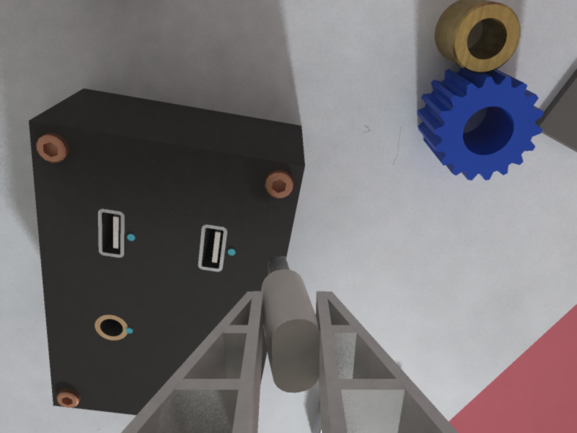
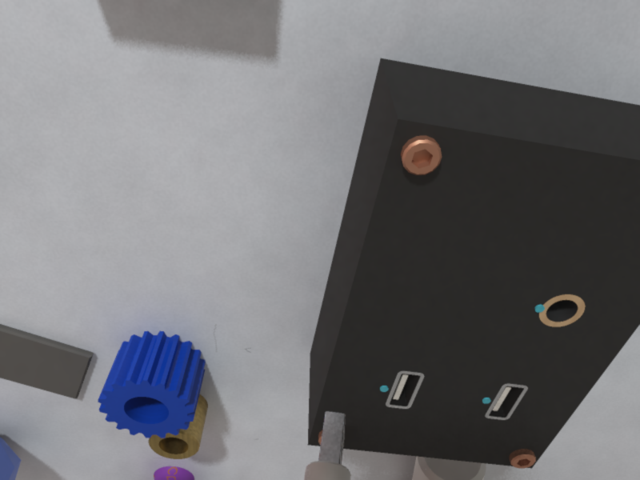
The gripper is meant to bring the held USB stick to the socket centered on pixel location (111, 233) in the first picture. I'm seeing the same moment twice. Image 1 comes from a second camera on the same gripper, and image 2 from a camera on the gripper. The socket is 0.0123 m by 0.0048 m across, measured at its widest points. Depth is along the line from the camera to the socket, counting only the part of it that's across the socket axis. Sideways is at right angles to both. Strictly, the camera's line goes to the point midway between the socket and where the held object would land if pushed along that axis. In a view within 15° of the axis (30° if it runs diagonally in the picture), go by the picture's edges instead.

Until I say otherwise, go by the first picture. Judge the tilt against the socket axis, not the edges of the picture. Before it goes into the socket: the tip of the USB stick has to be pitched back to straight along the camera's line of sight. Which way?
Toward the lens
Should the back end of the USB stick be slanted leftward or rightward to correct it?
It should be slanted leftward.
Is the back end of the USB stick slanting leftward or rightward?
It slants rightward.
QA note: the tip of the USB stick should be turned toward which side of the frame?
Right
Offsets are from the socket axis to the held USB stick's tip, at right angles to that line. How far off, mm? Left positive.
-43.0 mm
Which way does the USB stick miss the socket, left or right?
right
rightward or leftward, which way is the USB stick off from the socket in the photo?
rightward
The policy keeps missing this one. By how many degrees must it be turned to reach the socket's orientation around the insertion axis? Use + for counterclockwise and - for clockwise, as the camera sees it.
-10°
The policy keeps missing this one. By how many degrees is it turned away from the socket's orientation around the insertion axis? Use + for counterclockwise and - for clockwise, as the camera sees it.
10°
